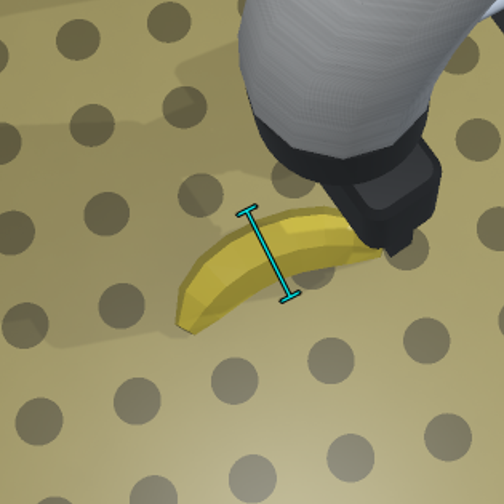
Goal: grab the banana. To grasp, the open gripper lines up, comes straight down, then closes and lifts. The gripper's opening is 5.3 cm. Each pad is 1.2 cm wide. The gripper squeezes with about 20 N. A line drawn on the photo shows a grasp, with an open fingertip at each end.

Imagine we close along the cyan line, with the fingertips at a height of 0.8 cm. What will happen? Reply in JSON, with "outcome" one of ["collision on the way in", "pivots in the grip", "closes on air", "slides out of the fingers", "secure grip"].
{"outcome": "secure grip"}
